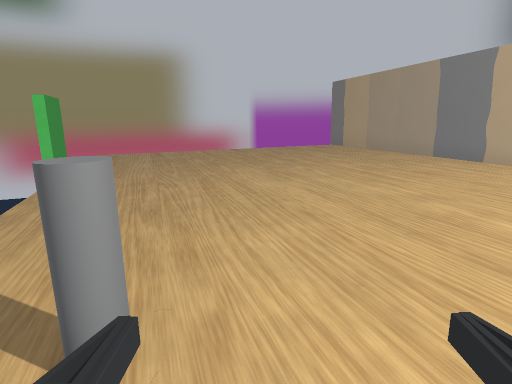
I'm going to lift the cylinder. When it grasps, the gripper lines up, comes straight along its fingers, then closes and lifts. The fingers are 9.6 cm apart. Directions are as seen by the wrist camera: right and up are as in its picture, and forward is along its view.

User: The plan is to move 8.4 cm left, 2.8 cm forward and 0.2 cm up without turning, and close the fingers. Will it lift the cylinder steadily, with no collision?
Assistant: No
